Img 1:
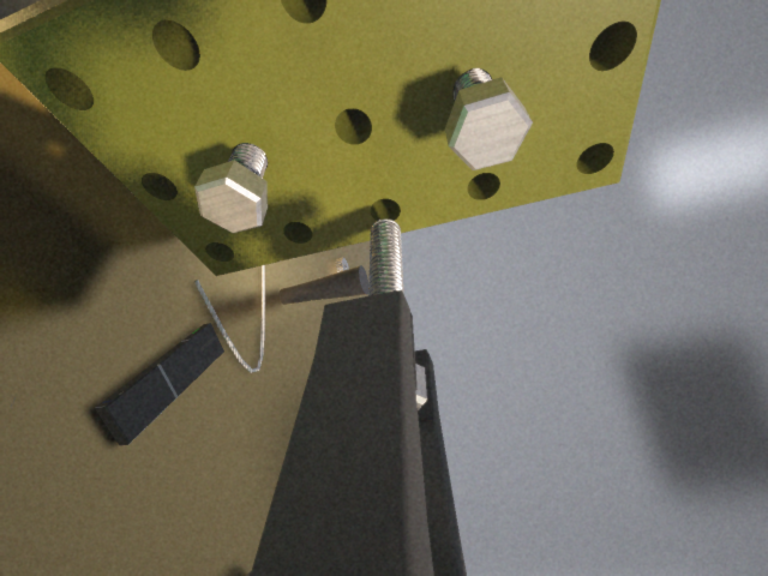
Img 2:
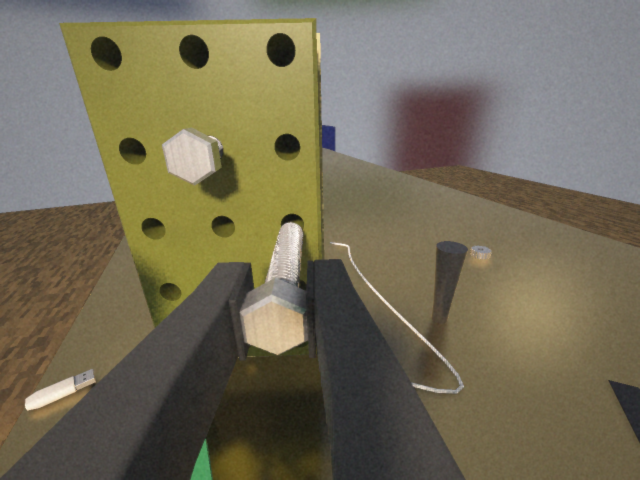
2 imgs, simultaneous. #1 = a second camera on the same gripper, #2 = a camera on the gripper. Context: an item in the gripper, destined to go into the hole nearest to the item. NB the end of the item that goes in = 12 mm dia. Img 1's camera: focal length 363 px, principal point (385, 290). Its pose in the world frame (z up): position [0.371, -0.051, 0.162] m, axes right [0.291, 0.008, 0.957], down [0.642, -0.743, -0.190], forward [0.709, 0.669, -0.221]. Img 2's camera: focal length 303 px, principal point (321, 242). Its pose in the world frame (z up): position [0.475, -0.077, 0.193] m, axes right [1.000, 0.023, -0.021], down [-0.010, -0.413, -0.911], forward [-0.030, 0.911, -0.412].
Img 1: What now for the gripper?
It's lined up and straight, so slide it straight in.

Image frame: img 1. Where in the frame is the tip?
(385, 230)

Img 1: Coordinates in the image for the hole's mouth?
(385, 211)

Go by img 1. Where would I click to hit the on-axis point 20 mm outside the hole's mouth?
(385, 245)

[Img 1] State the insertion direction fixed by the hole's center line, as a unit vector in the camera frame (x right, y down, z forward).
[-0.01, -0.77, 0.63]

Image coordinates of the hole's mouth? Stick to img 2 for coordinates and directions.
(292, 224)

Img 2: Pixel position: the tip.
(291, 233)

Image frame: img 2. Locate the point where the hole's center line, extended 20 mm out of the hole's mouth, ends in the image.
(289, 239)

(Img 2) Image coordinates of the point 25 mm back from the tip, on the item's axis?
(287, 256)

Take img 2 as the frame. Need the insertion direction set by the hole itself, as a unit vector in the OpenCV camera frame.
[-0.03, -0.41, 0.91]

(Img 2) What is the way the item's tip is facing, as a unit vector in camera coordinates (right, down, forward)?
[-0.02, -0.41, 0.91]

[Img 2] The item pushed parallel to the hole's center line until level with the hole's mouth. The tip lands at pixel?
(292, 224)

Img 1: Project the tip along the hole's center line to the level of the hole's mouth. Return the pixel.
(385, 211)
